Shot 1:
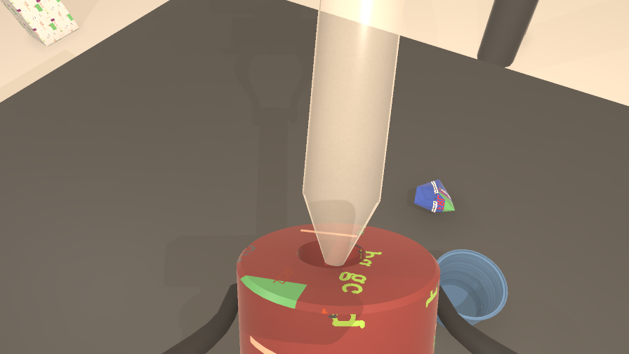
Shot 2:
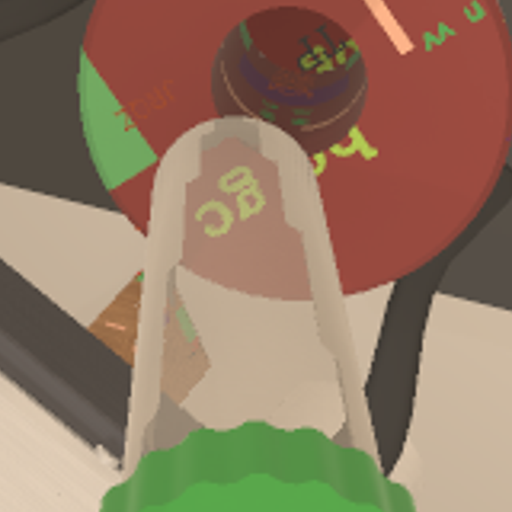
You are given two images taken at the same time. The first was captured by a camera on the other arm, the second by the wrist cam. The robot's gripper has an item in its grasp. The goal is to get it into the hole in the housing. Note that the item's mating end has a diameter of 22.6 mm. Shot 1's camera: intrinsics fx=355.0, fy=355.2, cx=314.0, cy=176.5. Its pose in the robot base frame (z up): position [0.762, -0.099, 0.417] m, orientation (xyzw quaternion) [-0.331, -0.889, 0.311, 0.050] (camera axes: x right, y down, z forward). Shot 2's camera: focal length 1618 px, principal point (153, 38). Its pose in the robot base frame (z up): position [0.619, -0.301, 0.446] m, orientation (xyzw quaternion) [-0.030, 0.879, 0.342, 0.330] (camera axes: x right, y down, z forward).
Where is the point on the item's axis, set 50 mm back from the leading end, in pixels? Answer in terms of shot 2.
(239, 272)
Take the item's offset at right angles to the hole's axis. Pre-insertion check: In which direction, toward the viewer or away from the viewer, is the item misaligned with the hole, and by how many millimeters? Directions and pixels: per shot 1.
Toward the viewer, 13 mm
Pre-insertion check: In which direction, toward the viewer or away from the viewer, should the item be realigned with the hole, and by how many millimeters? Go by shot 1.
Away from the viewer, 13 mm
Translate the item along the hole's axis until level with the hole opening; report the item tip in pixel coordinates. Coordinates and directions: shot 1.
(334, 270)
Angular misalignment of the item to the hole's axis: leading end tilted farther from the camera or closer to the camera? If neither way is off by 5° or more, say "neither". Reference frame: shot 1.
neither
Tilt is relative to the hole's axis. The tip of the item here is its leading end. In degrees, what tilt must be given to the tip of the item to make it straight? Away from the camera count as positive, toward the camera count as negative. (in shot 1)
+4°
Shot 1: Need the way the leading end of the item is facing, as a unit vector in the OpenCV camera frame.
[-0.09, 0.99, 0.14]
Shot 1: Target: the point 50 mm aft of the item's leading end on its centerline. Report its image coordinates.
(351, 91)
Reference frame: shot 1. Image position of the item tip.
(334, 262)
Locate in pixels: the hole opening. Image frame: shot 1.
(331, 252)
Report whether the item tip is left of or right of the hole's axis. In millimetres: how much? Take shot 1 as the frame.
right, 1 mm
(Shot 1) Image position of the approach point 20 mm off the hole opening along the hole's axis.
(332, 194)
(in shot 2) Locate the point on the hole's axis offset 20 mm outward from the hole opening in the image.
(279, 117)
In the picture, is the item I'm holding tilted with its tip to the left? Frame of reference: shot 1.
Yes
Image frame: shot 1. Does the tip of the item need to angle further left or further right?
Further right
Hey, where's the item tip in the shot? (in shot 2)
(233, 155)
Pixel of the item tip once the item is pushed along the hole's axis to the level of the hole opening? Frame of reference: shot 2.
(234, 150)
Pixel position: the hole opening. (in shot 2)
(288, 83)
